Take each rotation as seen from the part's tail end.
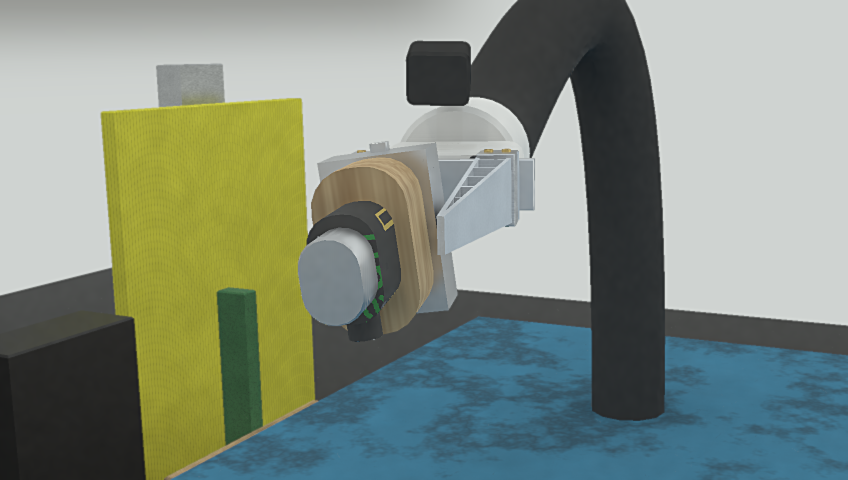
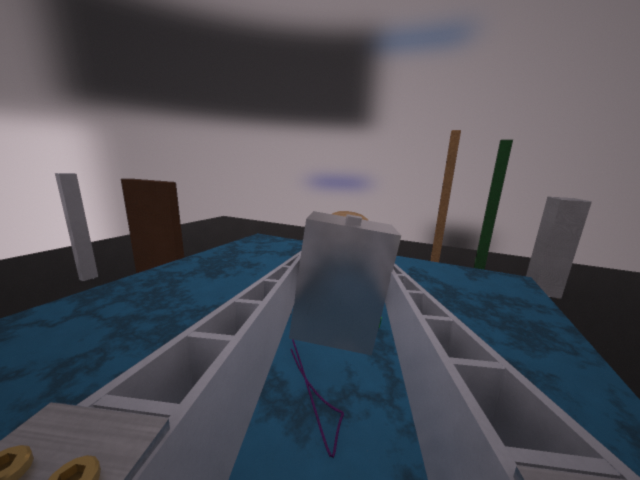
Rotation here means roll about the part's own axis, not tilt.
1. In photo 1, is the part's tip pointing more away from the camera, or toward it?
Toward
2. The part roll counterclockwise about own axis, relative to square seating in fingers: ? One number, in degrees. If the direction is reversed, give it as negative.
-7
